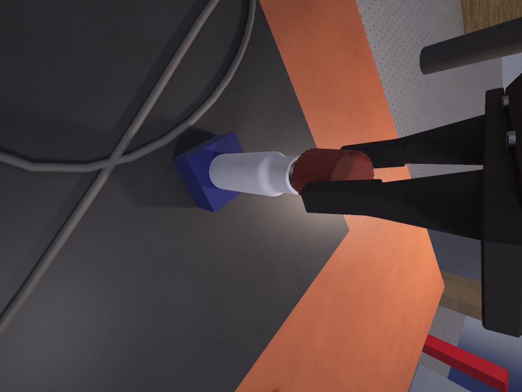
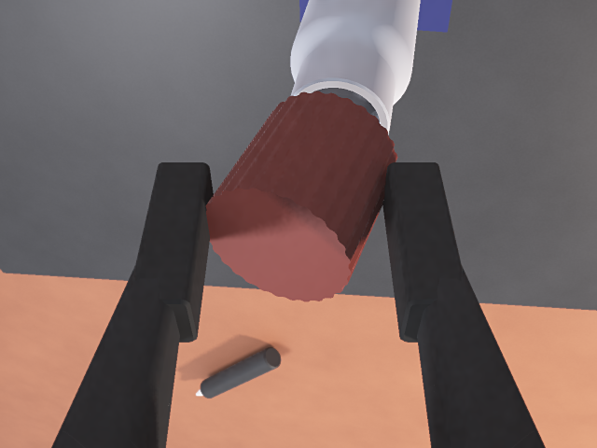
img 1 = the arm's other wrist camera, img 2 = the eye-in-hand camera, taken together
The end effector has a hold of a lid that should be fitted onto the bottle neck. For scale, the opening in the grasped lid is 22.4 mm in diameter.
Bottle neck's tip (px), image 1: (299, 175)
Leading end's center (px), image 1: (313, 174)
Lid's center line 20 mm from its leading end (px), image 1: (341, 179)
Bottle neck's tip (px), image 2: (336, 123)
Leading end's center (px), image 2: (330, 150)
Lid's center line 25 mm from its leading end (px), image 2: (278, 241)
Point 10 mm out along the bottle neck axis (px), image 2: (329, 155)
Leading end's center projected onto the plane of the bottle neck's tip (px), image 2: (337, 120)
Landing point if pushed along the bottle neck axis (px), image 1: (299, 173)

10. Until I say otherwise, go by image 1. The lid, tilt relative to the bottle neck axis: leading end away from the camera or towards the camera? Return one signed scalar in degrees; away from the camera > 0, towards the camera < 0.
10

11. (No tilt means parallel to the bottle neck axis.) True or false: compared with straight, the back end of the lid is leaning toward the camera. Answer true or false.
true

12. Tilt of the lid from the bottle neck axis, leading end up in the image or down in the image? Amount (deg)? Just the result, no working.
Up, 6 degrees

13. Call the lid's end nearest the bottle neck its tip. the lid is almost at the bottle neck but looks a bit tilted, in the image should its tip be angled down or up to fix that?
its tip should be angled down.

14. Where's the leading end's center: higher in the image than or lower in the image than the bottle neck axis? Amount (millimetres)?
Higher, 0.9 mm

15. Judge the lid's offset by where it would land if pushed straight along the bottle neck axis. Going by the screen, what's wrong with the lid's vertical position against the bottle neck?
It's high

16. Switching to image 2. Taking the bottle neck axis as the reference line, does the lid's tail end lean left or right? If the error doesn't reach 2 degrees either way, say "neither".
Left
